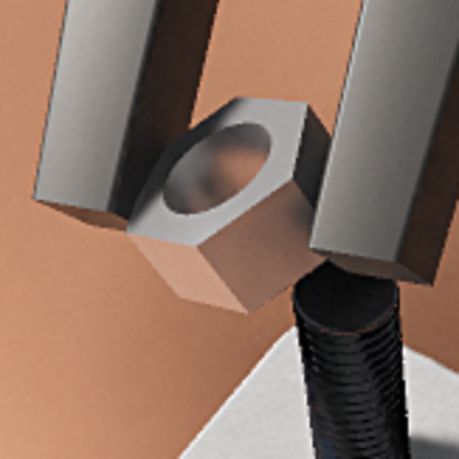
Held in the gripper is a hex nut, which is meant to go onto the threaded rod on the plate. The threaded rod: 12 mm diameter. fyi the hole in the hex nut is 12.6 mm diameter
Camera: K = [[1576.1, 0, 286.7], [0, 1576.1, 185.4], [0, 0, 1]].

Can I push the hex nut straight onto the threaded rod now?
No. Swing the hex nut's rear end 23.6° right and 11.8° closer to the camera, pivoting on its leading end. Shift the hex nut 7 mm right and 1 mm farther from the camera. Then slide it straight on.

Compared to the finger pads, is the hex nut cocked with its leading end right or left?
right
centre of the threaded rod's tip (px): [345, 288]
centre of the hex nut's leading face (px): [268, 236]
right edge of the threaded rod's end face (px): [397, 281]
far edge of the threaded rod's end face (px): [339, 247]
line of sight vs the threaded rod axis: 38.2°
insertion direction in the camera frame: [0.09, 0.66, 0.74]
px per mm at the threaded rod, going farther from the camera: 7.3
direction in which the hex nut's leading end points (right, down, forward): [0.50, 0.68, 0.54]
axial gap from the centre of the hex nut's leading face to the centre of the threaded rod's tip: 12 mm
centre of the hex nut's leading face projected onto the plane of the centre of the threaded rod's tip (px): [279, 306]
